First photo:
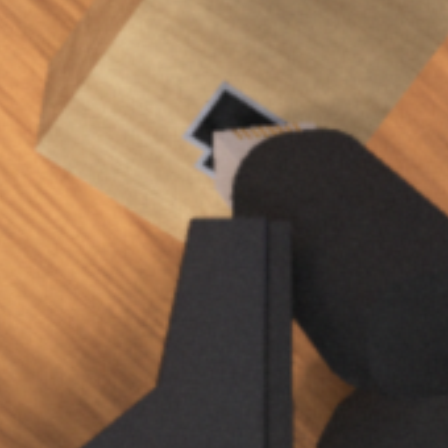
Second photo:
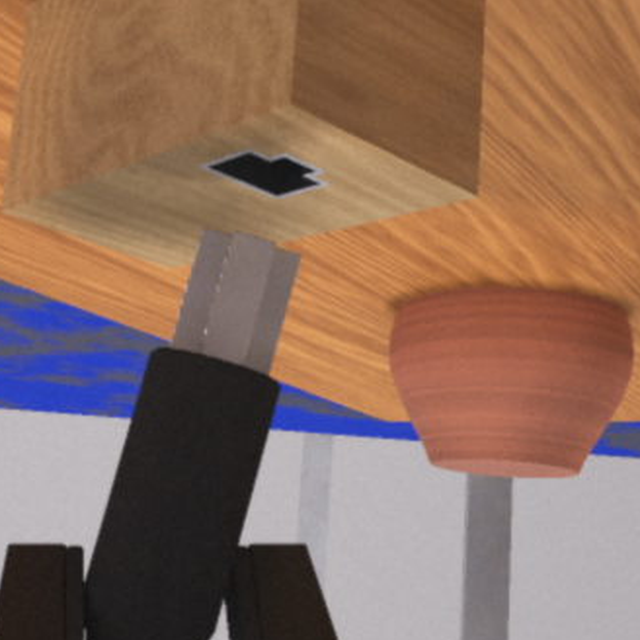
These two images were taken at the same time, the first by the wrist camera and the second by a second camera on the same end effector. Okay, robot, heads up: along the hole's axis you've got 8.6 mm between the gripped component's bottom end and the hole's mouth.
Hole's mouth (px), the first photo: [248, 138]
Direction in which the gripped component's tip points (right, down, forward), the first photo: [-0.28, -0.15, 0.95]
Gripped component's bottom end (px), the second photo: [249, 246]

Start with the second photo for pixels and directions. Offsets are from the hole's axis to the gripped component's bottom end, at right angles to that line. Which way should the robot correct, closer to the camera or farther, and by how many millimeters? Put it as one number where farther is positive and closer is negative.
-1 mm

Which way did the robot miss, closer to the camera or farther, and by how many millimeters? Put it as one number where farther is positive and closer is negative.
+1 mm
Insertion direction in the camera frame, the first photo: [-0.11, -0.22, 0.97]
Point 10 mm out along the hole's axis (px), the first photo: [256, 170]
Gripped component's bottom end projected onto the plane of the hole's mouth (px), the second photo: [254, 178]
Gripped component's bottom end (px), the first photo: [263, 154]

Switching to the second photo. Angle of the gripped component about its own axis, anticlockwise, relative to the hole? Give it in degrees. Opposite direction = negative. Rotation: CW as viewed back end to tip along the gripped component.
37
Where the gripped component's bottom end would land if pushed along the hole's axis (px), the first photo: [255, 128]

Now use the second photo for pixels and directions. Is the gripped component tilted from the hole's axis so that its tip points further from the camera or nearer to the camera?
Nearer
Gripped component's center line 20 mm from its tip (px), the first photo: [317, 212]

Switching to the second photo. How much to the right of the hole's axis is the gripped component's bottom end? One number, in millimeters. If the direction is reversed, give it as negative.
-1

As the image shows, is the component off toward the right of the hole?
No
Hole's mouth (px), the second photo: [264, 175]
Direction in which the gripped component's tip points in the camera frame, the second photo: [0.28, -0.95, 0.12]
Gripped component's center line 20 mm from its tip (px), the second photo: [204, 408]
